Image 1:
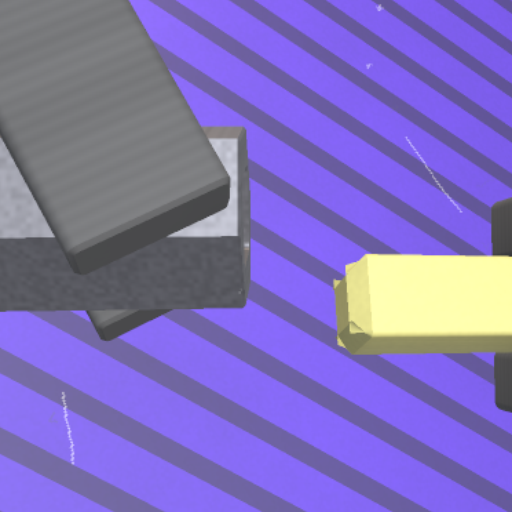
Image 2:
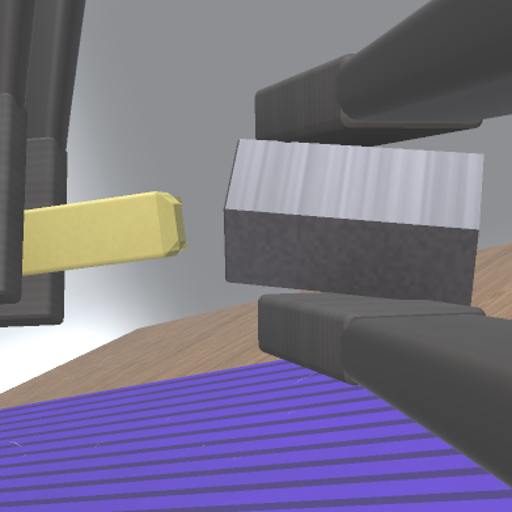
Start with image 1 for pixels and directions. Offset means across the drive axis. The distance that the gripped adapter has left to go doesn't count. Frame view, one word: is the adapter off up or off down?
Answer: up
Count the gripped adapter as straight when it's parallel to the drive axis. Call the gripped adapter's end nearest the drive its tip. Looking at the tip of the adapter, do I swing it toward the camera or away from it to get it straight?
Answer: Away
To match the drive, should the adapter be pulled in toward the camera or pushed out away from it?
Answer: Pulled in
